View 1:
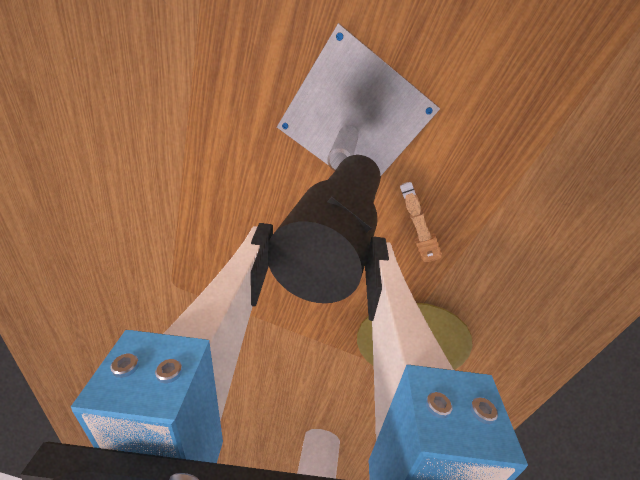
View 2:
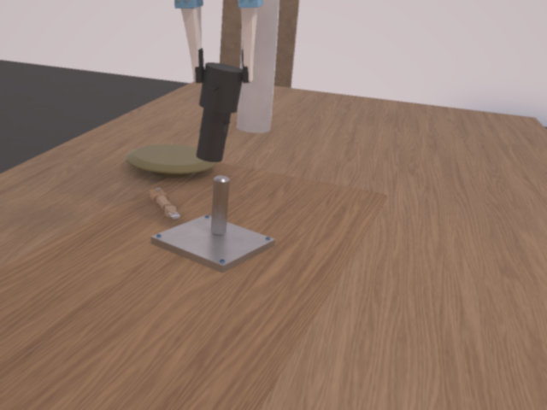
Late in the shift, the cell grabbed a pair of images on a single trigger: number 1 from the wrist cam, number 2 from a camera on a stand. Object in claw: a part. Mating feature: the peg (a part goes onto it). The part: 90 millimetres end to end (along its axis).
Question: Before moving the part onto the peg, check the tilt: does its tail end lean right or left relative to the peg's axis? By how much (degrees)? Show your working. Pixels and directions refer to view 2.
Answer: Leading end at (209, 157)
50 mm back along its center line: (217, 108)
If it were straight, that would be at (211, 107)
The difference has a component of 6.0 px right
At about 1.05 px/mm, that's 6.0 / 1.05 = 5.7 mm
Its tail end leans asin(5.7 / 50) = 7° that way, so its leading end points left
So: right, 7°
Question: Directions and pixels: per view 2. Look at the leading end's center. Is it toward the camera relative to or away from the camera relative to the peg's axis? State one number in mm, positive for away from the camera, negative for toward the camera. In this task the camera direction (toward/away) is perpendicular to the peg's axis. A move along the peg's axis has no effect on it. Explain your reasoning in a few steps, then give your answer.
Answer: View 2: leading end at (209, 157), peg at (221, 177)
View 1: leading end at (358, 176), peg at (339, 161)
Let g be the gap along the axis, d the offset away from view 2's camera, and s the offset to the right in view 2
s ≈ -13.5 mm
In view 2 it looks 18.4 mm out along the axis: 0.95 g + 0.31 d = 18.4
In view 1 it looks 4.3 mm out along the axis: 0.35 g + 0.87 d + 0.34 s = 4.3
Solving: g = 18.5 mm, d = 2.8 mm
So: 2.8
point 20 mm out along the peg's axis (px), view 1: (335, 173)
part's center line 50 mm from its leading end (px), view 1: (338, 215)
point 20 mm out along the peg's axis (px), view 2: (223, 158)
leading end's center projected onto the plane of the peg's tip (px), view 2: (208, 175)
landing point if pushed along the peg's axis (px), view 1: (360, 165)
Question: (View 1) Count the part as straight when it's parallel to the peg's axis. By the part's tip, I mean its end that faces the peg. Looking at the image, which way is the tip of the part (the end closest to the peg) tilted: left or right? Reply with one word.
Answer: right
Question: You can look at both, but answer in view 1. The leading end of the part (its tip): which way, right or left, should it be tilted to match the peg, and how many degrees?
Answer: Left, 6°
